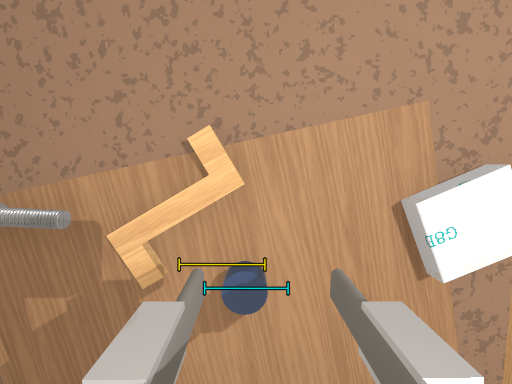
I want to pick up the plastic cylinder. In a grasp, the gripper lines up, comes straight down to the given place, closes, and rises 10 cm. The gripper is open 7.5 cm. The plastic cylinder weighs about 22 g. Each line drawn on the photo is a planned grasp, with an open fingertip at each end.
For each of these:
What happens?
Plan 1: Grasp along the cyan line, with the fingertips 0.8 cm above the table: It's held firmly, and lifts cleanly.
